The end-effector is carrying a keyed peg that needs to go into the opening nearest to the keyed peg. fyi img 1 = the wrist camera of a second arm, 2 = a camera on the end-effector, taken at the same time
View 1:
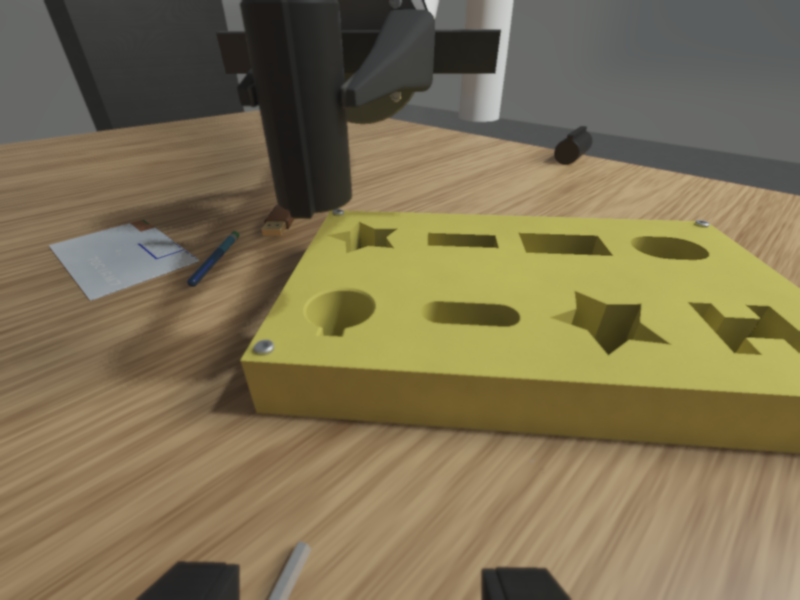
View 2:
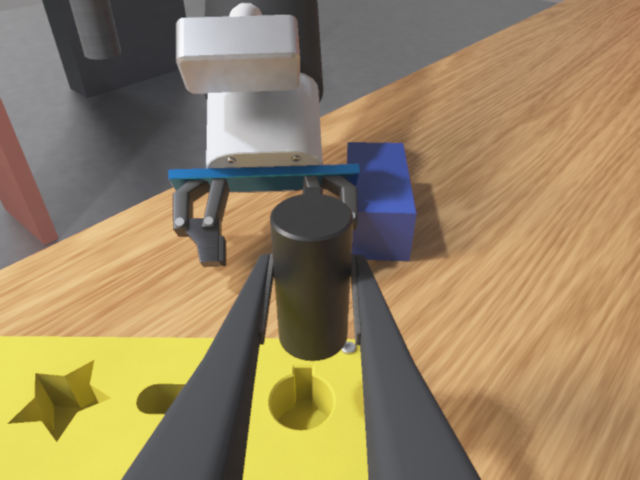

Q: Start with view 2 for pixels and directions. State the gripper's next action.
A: Shift the keyed peg 5 mm to the left and 2 mm further from the camera. Then guide it straight in.
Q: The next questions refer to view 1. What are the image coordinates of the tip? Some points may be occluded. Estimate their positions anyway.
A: [315, 199]
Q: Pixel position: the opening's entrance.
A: [339, 306]
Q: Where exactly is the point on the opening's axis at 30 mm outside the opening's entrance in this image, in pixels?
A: [332, 230]
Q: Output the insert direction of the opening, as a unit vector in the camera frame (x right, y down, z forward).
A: [0.01, 0.82, 0.57]
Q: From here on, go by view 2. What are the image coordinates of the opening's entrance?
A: [301, 399]
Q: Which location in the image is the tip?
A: [313, 335]
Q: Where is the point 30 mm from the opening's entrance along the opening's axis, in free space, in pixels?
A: [300, 349]
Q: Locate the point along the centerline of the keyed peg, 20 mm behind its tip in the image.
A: [312, 291]
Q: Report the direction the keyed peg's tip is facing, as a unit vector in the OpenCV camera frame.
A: [0.00, 0.80, 0.60]
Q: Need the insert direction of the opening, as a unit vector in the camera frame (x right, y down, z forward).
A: [0.00, 0.79, 0.62]
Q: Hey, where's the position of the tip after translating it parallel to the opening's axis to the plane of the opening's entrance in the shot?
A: [313, 403]
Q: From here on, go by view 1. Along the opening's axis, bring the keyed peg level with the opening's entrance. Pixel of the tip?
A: [328, 303]
